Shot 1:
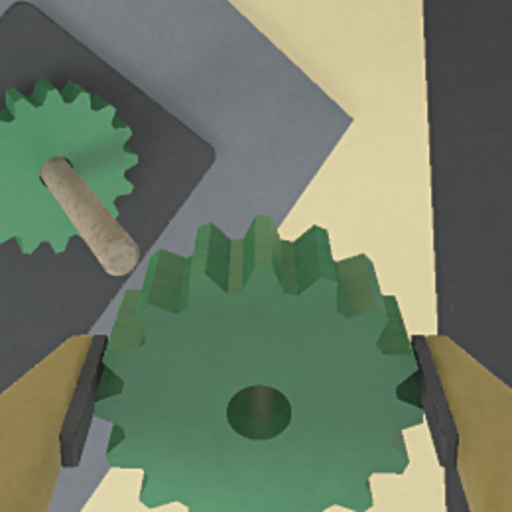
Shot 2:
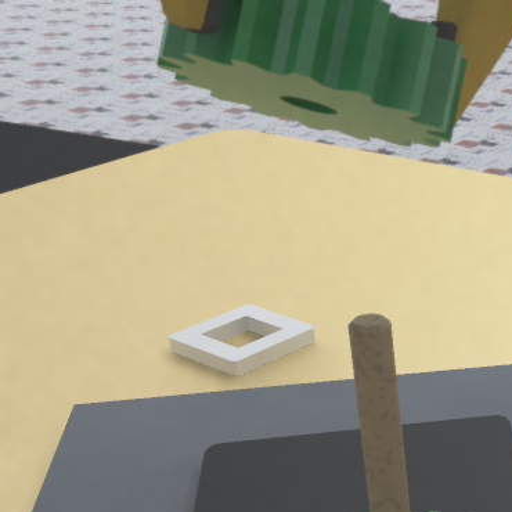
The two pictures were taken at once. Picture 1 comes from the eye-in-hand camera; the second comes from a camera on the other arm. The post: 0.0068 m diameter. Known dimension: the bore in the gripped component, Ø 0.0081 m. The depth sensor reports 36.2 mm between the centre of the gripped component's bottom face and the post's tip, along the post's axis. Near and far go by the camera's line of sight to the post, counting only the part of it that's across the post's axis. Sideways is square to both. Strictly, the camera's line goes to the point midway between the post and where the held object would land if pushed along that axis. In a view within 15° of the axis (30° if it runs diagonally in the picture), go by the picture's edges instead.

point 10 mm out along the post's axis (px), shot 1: x=142, y=284
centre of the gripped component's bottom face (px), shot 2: x=308, y=105
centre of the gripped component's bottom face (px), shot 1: x=259, y=347
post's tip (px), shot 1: x=122, y=259
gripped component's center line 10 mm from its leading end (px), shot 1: x=259, y=400

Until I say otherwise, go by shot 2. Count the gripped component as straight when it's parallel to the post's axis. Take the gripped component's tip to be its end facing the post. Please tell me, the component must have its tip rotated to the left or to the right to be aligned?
To the right.
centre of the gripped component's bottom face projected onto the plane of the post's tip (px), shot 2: x=337, y=337
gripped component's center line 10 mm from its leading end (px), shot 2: x=323, y=35
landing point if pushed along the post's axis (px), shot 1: x=163, y=244

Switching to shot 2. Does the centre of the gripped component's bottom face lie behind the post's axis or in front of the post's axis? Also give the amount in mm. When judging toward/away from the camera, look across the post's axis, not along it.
in front, 5.9 mm

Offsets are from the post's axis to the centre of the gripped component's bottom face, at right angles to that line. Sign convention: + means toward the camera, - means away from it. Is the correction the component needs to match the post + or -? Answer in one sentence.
The correction is -.

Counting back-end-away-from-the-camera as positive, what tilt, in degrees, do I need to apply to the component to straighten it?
-23.6 degrees

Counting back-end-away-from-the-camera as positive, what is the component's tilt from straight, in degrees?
23.6 degrees
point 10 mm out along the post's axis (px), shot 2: x=362, y=261
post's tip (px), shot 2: x=369, y=319

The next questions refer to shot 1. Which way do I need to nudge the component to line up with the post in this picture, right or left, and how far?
Left, 7.1 mm

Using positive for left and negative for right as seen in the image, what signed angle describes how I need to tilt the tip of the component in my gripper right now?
26.6°

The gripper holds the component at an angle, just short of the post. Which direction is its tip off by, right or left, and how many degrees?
Right, 26.6 degrees
